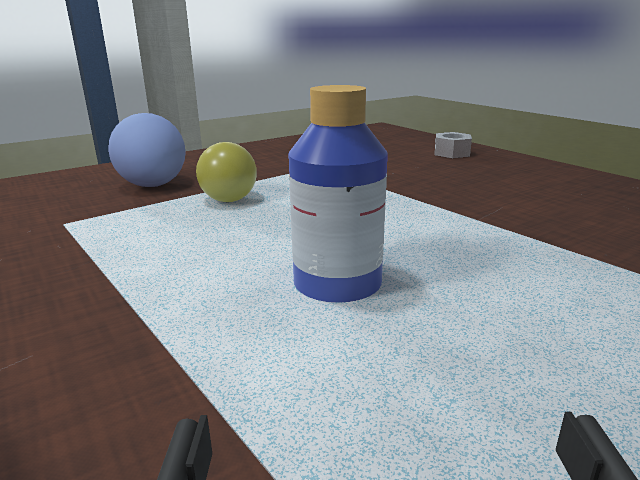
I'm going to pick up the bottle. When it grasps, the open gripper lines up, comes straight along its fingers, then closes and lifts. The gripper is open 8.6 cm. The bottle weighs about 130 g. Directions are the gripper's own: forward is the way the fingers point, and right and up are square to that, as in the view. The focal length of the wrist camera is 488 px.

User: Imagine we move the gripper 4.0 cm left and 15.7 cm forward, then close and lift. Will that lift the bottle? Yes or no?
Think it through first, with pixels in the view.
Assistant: Open fingertips: [194, 211] and [354, 209]
Their height above the table: 4.6 cm
Way in: a finger hits the bottle at [357, 211].
Answer: No
